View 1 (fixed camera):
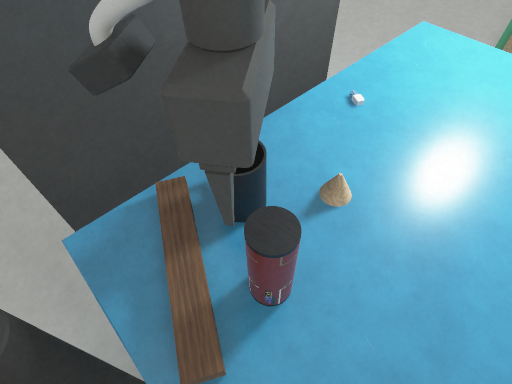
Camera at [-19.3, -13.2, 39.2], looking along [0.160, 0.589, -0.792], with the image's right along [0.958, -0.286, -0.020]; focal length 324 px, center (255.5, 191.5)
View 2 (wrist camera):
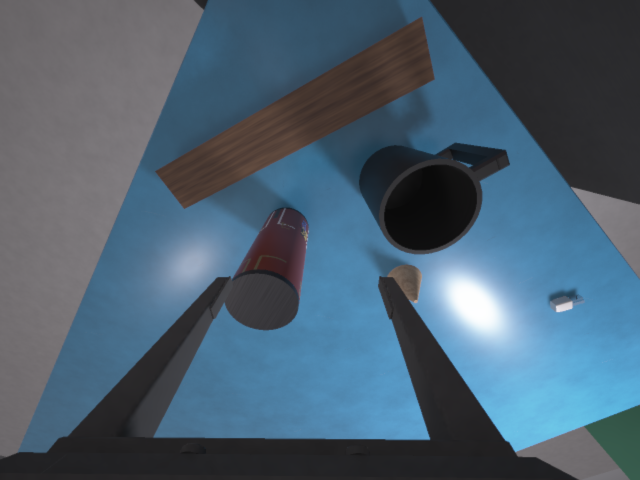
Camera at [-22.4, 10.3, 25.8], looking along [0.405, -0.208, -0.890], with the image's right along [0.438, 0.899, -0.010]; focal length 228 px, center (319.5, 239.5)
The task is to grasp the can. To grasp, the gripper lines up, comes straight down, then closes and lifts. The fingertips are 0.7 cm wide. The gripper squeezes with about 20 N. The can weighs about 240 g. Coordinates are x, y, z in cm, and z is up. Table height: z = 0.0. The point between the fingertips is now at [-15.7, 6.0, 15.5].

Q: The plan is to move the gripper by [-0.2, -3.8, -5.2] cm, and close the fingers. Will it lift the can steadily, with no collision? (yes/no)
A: no
